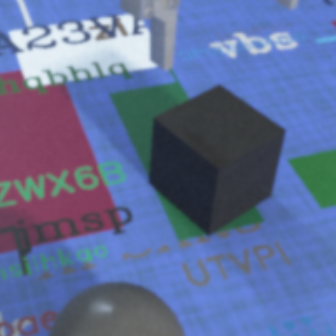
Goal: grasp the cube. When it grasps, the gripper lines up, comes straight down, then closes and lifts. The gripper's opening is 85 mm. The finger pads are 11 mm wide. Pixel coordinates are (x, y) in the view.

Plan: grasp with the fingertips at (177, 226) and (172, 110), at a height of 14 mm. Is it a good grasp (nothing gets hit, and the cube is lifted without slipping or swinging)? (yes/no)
no
